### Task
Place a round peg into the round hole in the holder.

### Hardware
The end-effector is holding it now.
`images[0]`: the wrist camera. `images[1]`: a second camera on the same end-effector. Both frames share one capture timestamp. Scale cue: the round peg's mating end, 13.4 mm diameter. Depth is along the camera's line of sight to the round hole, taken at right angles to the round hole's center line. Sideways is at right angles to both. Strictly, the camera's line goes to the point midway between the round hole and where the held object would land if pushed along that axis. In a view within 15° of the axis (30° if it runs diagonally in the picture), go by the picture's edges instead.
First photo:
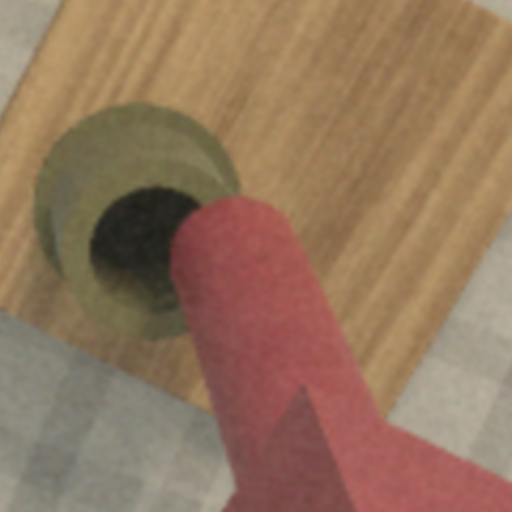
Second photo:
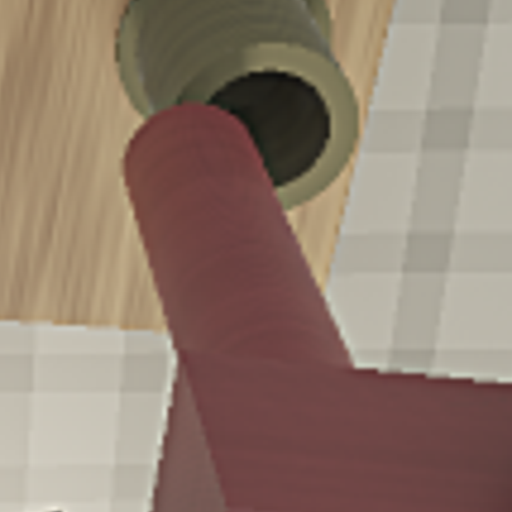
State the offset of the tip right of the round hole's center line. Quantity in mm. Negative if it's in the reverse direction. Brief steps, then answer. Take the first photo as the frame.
Tip at (235, 258), round hole at (154, 250)
Gap along the axis ≈ 2.1 mm
Pushed straight in, it lands at (232, 253)
Its miss has a component of 68.9 px right
Scale that way ≈ 9.67 px/mm
Offset = 68.9 / 9.67 = 7.1 mm
Answer: 7.1

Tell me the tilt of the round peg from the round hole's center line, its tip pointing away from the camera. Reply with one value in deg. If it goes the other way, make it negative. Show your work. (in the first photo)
If it were straight, the round peg would be seen about 16° from end-on
It's seen about 22° from end-on
Its back end leans 22 - 16 = 6° away from the camera, so its tip points towards the camera
Answer: -6

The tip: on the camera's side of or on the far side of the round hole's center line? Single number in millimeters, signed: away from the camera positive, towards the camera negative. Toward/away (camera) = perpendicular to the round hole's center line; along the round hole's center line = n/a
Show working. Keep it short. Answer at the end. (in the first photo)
The first photo: tip at (235, 258), round hole at (154, 250)
The second photo: tip at (189, 165), round hole at (263, 131)
Let g be the gap along the axis, d the offset away from the first photo's camera, and s the offset to the right in the first photo
s ≈ 7.1 mm
In the first photo it looks 3.8 mm out along the axis: 0.26 g + 0.96 d - 0.06 s = 3.8
In the second photo it looks 0.1 mm out along the axis: 0.5 g - 0.81 d + 0.31 s = 0.1
Solving: g = 2.0 mm, d = 3.9 mm
Answer: 3.9
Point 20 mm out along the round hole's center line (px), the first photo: (175, 301)
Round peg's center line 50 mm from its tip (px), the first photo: (318, 474)
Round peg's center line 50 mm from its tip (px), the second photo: (276, 399)
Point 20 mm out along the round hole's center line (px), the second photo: (307, 228)
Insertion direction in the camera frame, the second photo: [-0.05, -0.47, 0.88]
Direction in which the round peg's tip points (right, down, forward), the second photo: [0.00, -0.37, 0.93]
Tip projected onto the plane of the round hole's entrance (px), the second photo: (185, 156)
